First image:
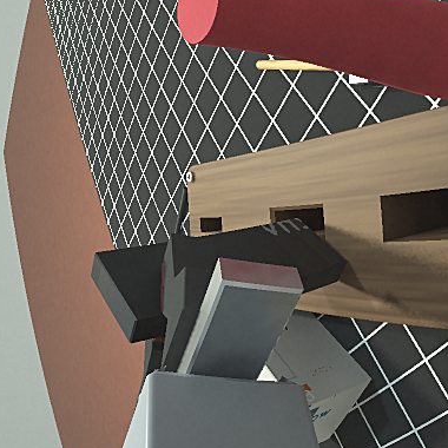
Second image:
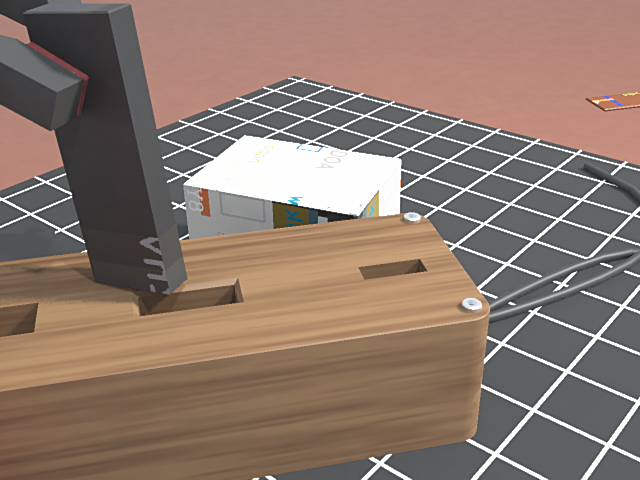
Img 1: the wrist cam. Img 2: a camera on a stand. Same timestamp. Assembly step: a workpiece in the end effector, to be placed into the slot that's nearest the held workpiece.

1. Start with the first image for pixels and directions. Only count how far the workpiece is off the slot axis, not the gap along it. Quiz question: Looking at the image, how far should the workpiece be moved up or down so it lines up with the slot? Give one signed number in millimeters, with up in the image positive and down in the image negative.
+10.2 mm

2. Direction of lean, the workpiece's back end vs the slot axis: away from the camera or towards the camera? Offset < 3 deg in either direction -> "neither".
Towards

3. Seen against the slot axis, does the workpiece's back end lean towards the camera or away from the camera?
Towards

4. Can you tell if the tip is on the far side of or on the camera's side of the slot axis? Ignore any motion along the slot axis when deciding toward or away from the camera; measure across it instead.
Camera's side

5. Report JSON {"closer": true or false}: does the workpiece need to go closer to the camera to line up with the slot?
{"closer": false}

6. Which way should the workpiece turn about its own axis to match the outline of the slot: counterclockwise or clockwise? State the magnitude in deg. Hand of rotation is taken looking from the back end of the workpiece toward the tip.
Counterclockwise, 36 deg

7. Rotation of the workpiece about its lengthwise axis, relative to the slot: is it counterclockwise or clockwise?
Clockwise
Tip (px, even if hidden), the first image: (318, 248)
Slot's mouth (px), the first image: (295, 223)
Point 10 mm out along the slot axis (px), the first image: (274, 226)
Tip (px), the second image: (141, 281)
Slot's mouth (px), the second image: (187, 296)
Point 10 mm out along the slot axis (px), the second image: (183, 266)
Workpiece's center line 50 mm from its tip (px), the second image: (101, 114)
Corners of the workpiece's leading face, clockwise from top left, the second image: (97, 282), (114, 269), (185, 280), (170, 294)
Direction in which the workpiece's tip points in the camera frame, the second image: [0.10, 0.88, 0.47]
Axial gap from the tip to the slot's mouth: 1.3 mm
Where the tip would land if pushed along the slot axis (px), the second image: (141, 285)
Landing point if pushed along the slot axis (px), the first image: (320, 248)
